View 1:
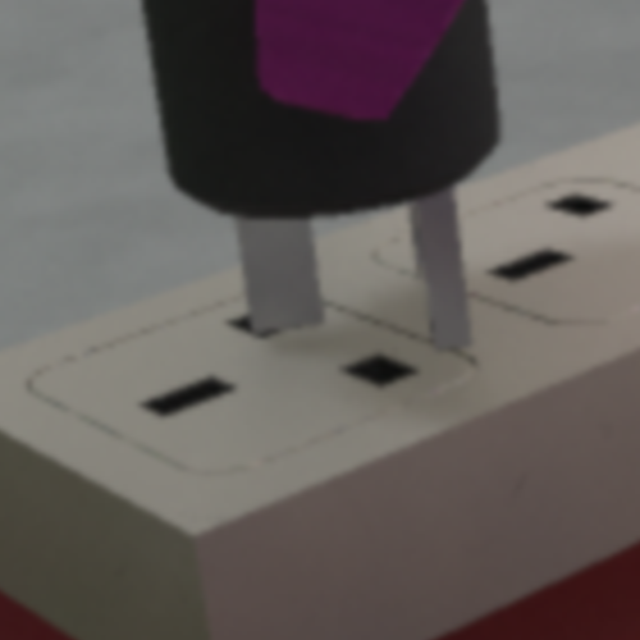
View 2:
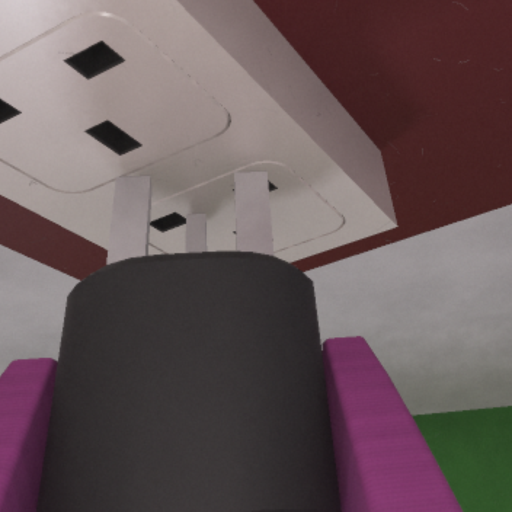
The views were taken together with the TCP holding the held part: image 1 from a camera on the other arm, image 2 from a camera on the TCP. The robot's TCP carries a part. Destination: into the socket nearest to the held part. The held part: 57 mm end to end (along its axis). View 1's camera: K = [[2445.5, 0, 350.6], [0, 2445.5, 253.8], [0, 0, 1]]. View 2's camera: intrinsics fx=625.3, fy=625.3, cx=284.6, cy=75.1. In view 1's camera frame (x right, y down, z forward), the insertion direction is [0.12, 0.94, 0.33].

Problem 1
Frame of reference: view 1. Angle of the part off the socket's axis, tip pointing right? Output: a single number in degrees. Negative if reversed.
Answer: 0
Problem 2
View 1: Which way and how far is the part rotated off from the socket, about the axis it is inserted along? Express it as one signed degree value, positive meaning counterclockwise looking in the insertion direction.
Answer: -33°
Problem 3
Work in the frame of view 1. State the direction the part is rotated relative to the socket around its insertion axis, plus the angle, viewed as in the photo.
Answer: clockwise, 33°
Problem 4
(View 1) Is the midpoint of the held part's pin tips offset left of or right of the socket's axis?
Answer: Right
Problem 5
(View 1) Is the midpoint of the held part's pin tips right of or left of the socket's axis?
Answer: Right
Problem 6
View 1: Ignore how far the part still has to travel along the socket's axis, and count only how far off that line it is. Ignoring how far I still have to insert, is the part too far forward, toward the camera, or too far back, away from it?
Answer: It's too far back.
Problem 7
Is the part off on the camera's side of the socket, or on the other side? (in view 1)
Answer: the other side
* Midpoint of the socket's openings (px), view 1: (246, 373)
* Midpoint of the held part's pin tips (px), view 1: (356, 315)
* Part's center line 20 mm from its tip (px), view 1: (333, 141)
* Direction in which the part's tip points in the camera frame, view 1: [0.12, 0.94, 0.33]
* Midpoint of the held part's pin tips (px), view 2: (195, 203)
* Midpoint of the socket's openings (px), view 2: (235, 223)
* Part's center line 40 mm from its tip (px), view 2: (193, 422)
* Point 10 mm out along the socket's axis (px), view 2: (237, 266)
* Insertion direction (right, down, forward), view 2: [-0.09, -0.74, 0.66]
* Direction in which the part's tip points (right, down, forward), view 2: [-0.09, -0.74, 0.66]
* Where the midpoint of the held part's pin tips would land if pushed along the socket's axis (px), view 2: (195, 195)
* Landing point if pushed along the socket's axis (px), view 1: (358, 330)
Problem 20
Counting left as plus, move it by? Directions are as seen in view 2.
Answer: -8 mm
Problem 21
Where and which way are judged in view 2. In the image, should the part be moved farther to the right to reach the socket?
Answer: Yes
